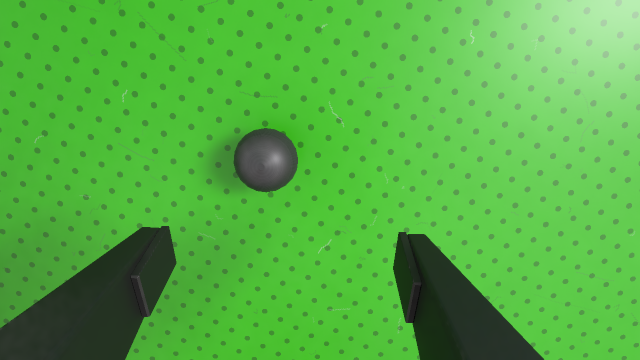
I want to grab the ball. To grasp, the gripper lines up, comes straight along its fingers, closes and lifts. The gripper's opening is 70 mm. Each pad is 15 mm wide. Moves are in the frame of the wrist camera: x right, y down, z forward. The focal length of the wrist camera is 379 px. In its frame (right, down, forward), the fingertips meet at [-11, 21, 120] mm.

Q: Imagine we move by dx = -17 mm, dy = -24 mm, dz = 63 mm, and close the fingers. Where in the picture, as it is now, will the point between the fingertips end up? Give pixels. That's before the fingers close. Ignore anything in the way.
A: [261, 174]

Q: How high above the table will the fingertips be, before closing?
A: 12 mm

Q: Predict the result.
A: It's held firmly, and lifts cleanly.

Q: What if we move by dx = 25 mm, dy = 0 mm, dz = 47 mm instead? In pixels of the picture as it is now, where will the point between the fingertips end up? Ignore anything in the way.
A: [352, 228]

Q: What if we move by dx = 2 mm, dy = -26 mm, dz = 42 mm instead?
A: [298, 169]

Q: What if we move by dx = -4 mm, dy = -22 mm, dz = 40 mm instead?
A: [283, 179]

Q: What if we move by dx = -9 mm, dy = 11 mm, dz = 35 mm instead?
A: [270, 259]

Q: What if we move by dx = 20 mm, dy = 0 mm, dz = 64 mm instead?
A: [337, 223]

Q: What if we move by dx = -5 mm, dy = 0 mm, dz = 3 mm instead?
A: [268, 245]

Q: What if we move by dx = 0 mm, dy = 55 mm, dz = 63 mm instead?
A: [296, 338]
